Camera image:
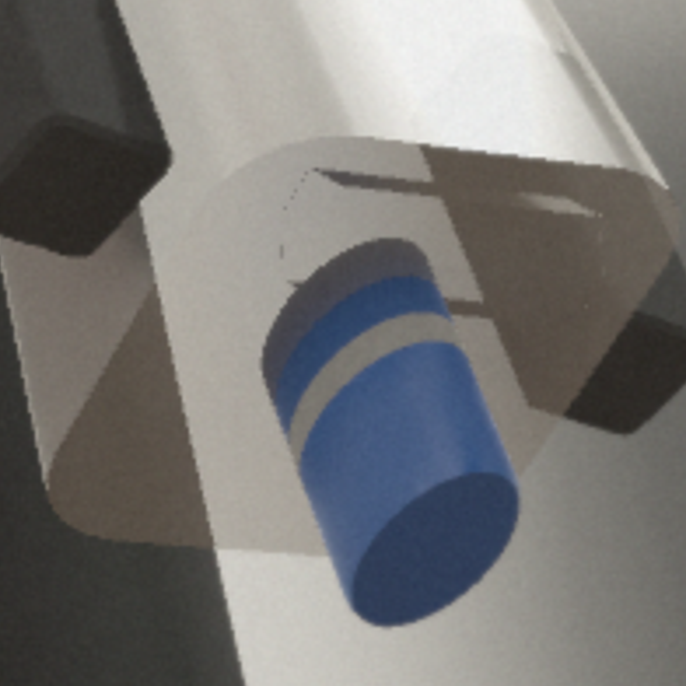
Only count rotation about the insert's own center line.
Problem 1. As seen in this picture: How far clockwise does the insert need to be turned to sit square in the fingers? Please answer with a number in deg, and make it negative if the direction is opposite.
13.4

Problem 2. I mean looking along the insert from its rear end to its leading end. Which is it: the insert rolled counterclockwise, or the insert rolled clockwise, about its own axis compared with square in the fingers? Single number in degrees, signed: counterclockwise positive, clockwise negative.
-13.4

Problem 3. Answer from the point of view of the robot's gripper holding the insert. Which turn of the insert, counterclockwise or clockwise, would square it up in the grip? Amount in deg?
Counterclockwise, 13.4°
